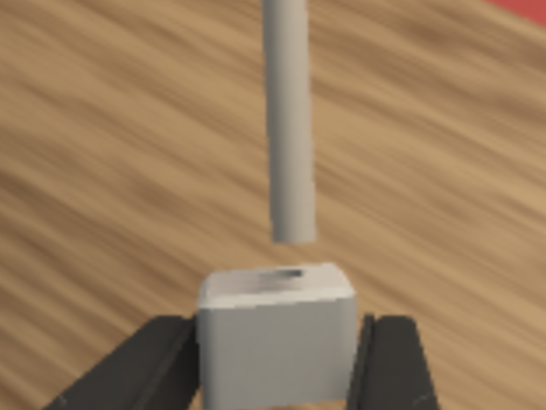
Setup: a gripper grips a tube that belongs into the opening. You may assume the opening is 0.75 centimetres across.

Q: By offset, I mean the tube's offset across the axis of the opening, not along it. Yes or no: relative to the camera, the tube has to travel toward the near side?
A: No
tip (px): [293, 240]
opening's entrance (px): [281, 274]
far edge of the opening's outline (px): [281, 270]
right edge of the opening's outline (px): [305, 272]
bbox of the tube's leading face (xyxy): [271, 237, 316, 244]
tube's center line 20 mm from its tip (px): [288, 102]
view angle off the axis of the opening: 79 deg
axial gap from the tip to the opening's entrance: 7 mm
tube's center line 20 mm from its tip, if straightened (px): [288, 102]
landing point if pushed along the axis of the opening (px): [295, 289]
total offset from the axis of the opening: 12 mm
